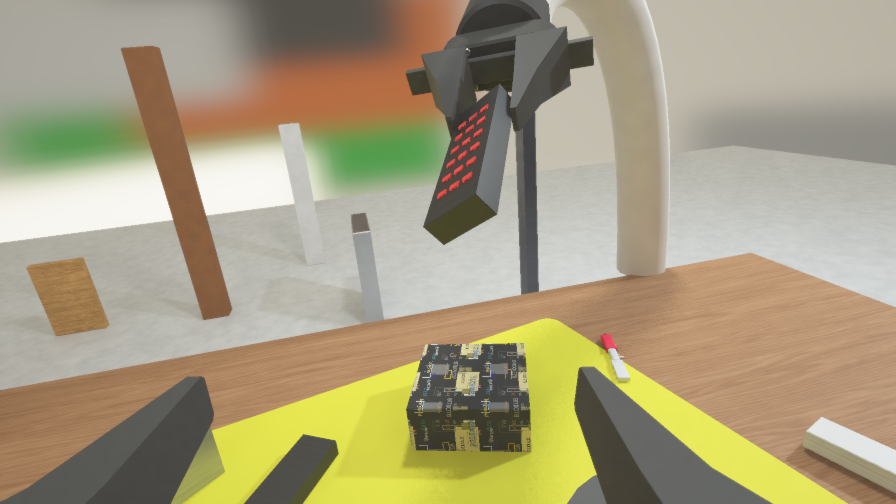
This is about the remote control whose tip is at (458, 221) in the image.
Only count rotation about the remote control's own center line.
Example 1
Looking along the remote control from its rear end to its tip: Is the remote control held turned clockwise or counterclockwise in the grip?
clockwise
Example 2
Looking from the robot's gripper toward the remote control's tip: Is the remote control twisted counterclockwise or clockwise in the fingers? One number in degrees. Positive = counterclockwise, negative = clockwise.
-29
